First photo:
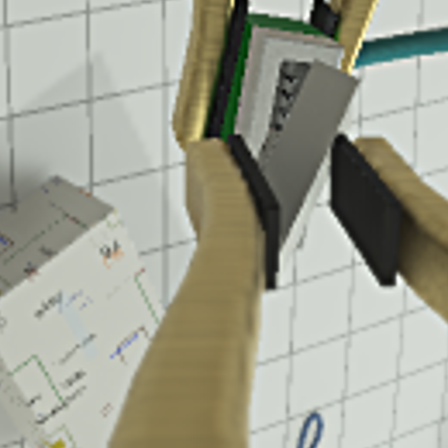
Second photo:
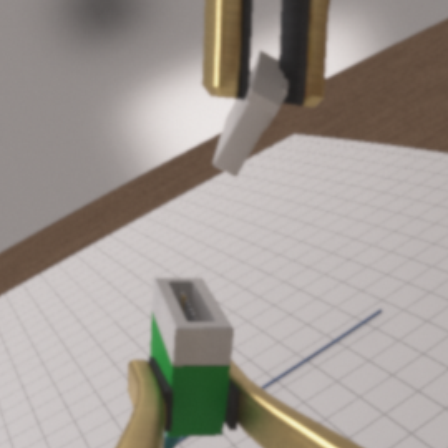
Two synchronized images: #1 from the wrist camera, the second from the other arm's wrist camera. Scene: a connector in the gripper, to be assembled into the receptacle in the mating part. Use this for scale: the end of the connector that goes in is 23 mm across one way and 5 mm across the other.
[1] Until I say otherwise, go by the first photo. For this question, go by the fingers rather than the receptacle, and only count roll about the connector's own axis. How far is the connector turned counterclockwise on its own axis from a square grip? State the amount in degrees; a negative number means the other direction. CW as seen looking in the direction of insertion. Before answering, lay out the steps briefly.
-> Across its leading end, its midline runs from (275, 191) to (314, 208)
Square in the fingers, that would run from (273, 201) to (316, 198)
So it's rolled about 28° clockwise
=> -28
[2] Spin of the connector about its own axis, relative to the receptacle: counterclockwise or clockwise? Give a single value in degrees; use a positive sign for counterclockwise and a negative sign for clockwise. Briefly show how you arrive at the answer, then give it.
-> Across its leading end, its midline runs from (275, 191) to (314, 208)
Matched to the receptacle, that would run from (274, 197) to (316, 203)
So it's rolled about 16° clockwise
=> -16
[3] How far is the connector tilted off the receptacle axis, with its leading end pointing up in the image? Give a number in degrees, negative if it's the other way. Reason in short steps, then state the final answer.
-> Leading end at (295, 200)
10 mm back along its center line: (292, 183)
If it were straight, that would be at (316, 225)
The difference has a component of 38.4 px up in the image
At about 8.73 px/mm, that's 38.4 / 8.73 = 4.4 mm
Its rear end leans asin(4.4 / 10) = 26° that way, so its leading end points down in the image
=> -26
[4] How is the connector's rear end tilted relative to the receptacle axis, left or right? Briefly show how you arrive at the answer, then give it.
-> Leading end at (295, 200)
10 mm back along its center line: (292, 183)
If it were straight, that would be at (316, 225)
The difference has a component of 23.3 px left
At about 8.67 px/mm, that's 23.3 / 8.67 = 2.7 mm
Its rear end leans asin(2.7 / 10) = 16° that way, so its leading end points right
=> Left
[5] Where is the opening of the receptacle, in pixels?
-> (285, 145)
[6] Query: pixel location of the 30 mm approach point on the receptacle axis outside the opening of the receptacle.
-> (343, 205)
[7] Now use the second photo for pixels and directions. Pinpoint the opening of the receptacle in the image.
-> (190, 300)
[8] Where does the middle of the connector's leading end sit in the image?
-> (230, 145)
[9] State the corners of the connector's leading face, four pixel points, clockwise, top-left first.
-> (225, 118), (246, 129), (236, 178), (211, 165)
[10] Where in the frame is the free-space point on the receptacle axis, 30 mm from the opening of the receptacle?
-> (196, 156)
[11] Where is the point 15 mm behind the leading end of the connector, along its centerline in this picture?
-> (265, 83)
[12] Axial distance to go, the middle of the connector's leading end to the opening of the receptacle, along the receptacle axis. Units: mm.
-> 32.2 mm
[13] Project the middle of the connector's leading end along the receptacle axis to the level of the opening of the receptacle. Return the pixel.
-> (222, 301)
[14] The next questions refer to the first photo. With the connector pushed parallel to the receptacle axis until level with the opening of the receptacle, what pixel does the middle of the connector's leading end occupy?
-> (239, 135)
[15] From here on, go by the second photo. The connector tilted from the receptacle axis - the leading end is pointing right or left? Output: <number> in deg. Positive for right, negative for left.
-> -24
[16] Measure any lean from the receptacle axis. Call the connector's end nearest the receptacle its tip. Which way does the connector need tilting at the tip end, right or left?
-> Right
